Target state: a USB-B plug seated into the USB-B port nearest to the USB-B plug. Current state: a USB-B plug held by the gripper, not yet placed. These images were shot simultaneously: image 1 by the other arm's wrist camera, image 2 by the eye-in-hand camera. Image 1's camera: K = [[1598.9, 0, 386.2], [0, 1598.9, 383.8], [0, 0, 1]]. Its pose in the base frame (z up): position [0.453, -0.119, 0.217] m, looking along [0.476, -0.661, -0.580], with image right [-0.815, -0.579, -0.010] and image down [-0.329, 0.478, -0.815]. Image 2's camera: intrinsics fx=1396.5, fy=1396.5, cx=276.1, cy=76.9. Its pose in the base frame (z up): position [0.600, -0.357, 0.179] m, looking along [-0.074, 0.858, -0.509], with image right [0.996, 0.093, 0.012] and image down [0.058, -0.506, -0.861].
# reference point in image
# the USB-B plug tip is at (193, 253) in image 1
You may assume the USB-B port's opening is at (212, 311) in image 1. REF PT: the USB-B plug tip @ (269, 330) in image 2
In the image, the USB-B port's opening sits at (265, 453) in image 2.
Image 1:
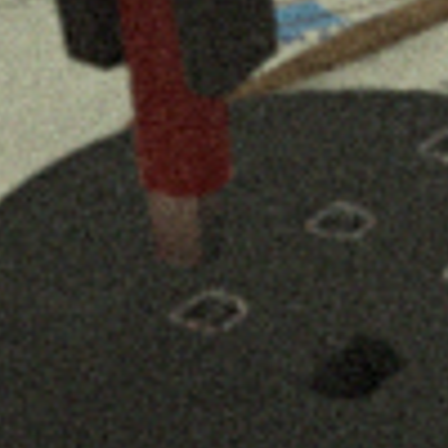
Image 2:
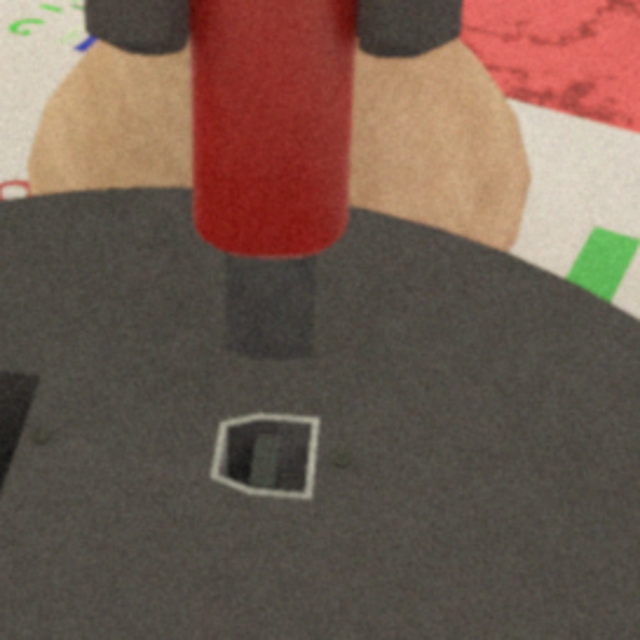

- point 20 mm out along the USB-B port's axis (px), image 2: (267, 275)
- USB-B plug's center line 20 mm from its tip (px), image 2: (271, 135)
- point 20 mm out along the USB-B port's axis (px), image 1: (201, 194)
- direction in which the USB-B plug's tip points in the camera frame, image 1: [0.01, 0.81, 0.58]
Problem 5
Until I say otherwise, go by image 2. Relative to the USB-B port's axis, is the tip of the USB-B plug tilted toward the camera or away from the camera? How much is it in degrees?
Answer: 0°
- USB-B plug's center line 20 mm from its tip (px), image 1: (181, 128)
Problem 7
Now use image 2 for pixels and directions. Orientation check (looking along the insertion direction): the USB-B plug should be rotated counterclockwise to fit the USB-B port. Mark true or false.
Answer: False
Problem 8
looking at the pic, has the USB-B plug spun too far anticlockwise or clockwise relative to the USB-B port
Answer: anticlockwise
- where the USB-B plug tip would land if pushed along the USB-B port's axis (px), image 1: (199, 321)
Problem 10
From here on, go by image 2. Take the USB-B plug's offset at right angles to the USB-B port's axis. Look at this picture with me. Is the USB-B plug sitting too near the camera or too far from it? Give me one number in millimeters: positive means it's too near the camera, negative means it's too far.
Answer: -3.0 mm
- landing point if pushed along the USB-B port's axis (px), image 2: (268, 429)
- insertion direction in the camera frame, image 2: [-0.01, 0.86, 0.51]
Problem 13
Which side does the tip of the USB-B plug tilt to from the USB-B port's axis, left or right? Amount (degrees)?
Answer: 0°
